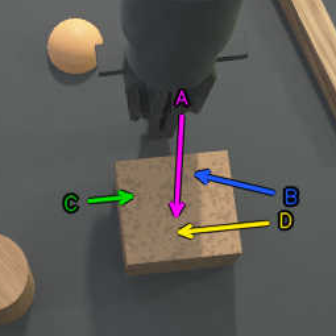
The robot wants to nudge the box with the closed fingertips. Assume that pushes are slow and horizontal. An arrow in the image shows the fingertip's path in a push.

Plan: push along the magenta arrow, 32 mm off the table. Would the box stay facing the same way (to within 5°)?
Yes
